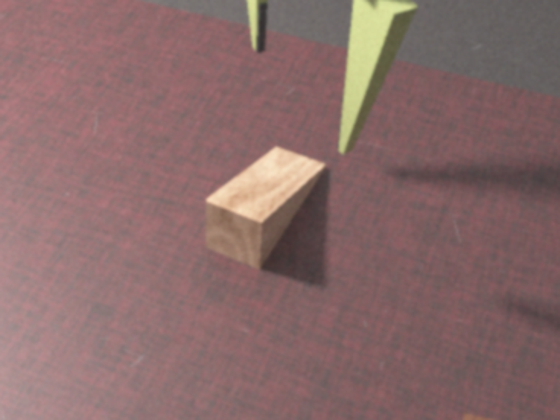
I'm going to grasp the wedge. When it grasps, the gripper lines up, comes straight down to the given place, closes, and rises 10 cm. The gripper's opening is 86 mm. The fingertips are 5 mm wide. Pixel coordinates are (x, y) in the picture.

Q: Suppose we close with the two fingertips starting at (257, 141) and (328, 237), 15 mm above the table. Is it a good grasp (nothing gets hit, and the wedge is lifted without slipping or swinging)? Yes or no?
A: No
